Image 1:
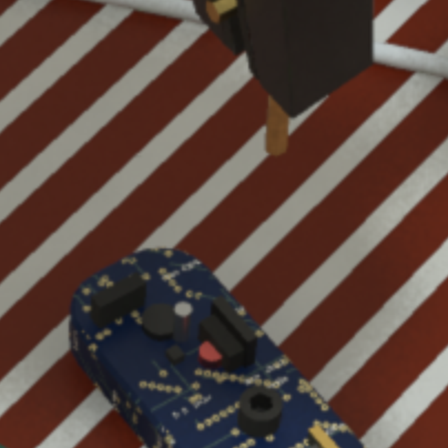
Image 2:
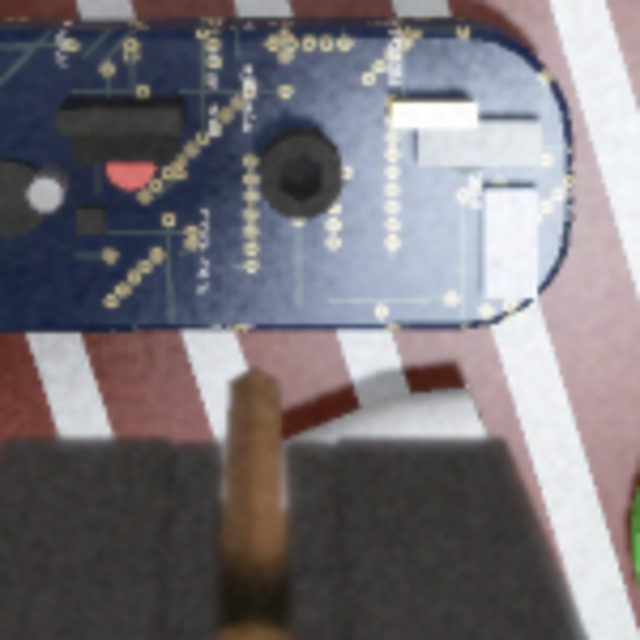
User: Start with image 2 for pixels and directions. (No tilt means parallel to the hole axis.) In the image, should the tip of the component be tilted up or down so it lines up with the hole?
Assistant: down
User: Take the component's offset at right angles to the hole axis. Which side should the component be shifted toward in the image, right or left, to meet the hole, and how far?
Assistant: Right, 3.3 mm
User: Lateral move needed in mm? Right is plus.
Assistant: 3.3 mm
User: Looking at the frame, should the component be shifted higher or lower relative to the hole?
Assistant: Higher
